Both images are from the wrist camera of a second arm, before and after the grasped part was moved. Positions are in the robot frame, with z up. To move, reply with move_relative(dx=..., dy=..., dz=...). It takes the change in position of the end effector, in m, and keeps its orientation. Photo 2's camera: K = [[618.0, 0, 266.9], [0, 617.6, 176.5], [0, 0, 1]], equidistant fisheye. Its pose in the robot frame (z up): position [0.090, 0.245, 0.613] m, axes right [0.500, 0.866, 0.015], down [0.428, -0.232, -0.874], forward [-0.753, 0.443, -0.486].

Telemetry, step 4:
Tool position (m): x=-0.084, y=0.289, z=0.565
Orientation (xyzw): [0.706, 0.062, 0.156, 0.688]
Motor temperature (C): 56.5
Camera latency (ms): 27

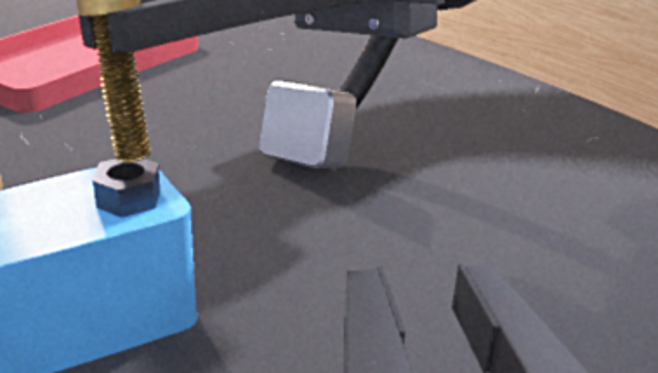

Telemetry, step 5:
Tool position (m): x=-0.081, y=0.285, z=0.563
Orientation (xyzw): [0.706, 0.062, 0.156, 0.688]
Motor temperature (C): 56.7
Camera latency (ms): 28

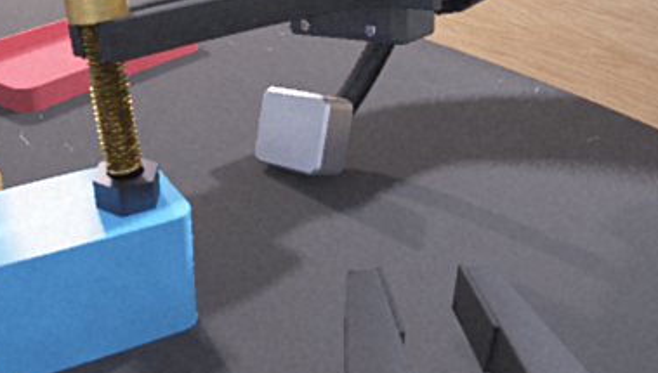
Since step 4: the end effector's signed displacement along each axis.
x=0.003, y=-0.004, z=-0.002
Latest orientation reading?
[0.706, 0.062, 0.156, 0.688]
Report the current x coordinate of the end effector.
-0.081 m
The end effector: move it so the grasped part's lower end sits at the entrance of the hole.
move_relative(dx=-0.002, dy=0.001, dz=-0.003)
